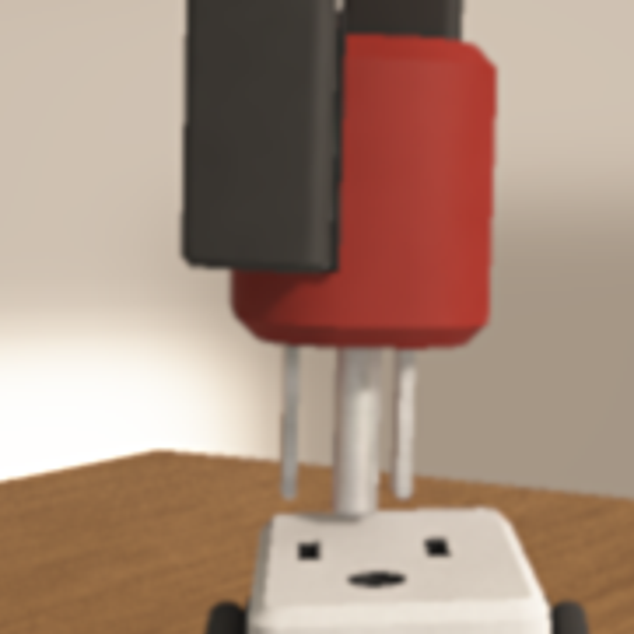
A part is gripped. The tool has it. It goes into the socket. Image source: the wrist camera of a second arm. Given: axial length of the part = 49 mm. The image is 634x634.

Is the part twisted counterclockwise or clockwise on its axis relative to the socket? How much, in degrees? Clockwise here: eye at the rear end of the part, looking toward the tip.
counterclockwise, 4.6°
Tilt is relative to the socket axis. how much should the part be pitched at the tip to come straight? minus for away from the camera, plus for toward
-2.2°
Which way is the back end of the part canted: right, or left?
It's canted right.
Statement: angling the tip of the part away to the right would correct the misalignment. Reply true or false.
true
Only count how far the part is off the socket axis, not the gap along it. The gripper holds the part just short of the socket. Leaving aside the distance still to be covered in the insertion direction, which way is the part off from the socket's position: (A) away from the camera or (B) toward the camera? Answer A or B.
A
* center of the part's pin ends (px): (348, 503)
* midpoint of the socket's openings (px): (374, 562)
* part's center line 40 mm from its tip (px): (359, 135)
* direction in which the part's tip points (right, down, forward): [-0.03, 1.00, 0.08]
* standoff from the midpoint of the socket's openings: 0.8 mm
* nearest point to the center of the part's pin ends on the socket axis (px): (374, 555)
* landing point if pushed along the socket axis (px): (348, 509)
